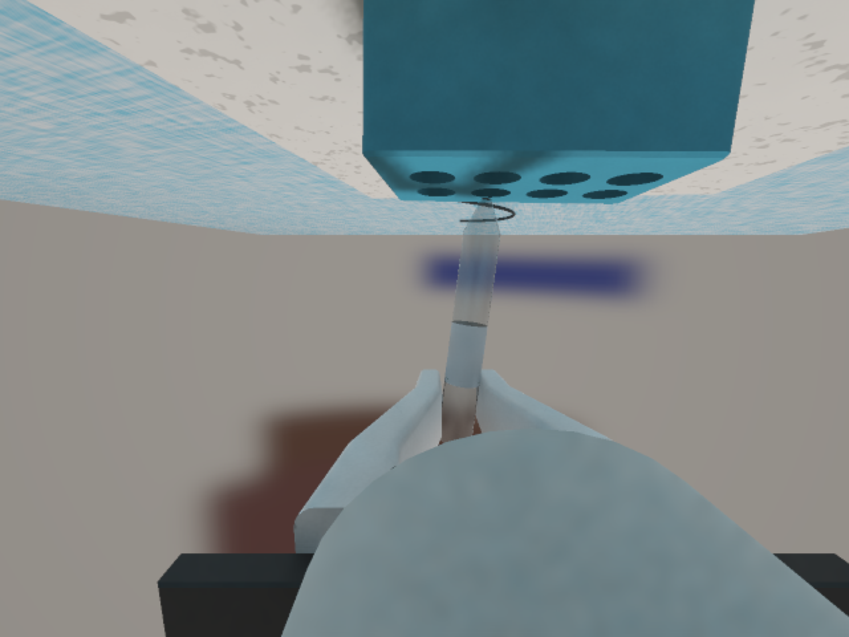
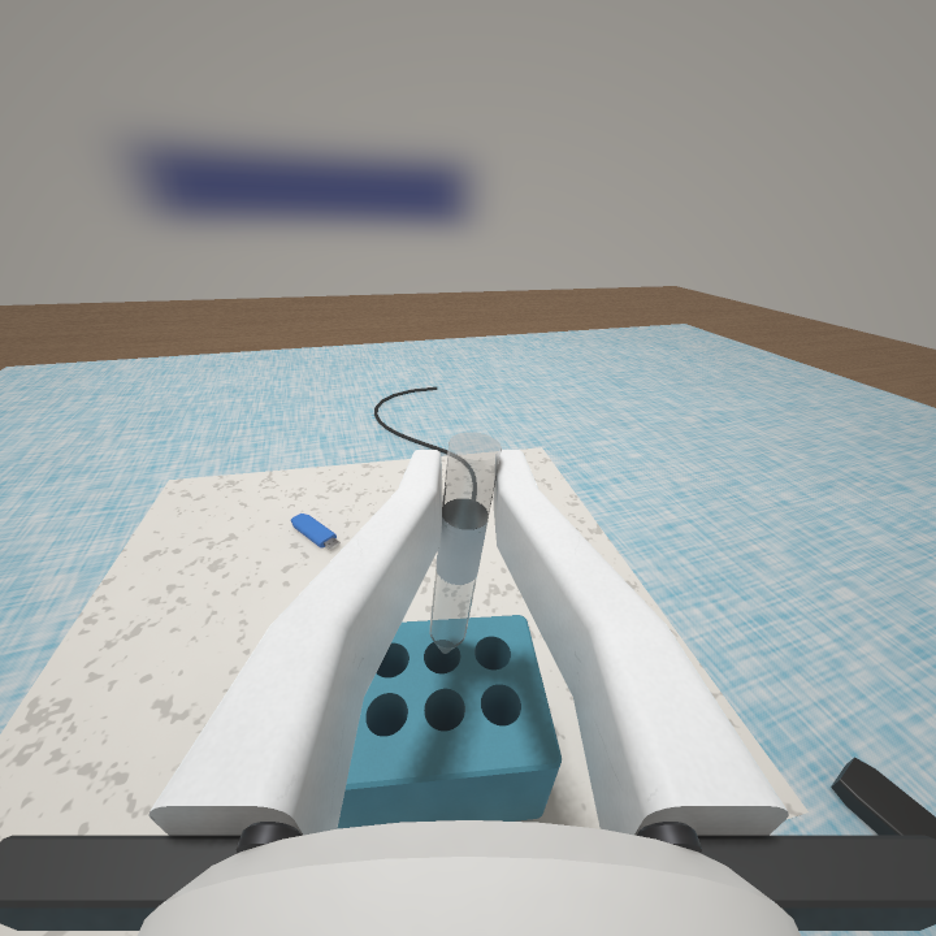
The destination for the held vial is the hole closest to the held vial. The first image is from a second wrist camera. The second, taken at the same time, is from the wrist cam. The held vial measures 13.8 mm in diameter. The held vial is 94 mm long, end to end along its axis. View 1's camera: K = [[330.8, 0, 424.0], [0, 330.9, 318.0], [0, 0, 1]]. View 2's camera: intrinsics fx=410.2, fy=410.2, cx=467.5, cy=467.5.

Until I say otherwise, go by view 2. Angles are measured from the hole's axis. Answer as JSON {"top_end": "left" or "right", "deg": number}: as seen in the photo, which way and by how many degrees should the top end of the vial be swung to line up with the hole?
{"top_end": "left", "deg": 5}

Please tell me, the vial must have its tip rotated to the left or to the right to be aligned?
To the right.

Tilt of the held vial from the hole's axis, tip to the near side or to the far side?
Far side

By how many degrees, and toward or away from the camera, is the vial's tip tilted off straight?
2 degrees, away from the camera.

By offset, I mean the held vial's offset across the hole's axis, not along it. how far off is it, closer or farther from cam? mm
farther, 1.7 mm

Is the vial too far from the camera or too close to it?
Too far from the camera, by 1.7 mm.
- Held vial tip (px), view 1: (486, 198)
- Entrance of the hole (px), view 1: (490, 193)
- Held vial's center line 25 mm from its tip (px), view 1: (477, 266)
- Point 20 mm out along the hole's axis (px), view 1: (487, 249)
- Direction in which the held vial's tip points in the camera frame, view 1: [0.12, -0.99, -0.12]
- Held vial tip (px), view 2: (445, 649)
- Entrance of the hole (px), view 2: (442, 656)
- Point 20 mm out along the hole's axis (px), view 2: (442, 623)
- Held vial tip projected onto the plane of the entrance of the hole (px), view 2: (445, 652)
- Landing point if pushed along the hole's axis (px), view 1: (486, 194)
